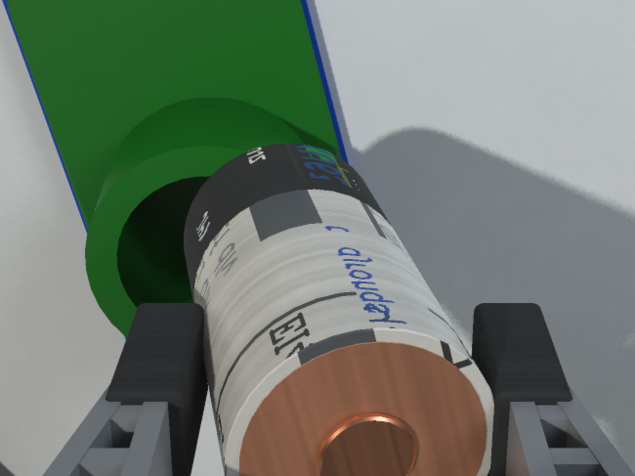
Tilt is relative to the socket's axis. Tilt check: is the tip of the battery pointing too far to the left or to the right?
left

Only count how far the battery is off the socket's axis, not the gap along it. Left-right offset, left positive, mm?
-12.9 mm

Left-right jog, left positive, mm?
12.9 mm

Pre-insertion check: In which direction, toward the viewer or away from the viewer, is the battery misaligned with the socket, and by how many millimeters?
Toward the viewer, 14.0 mm

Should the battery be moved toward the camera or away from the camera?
away from the camera
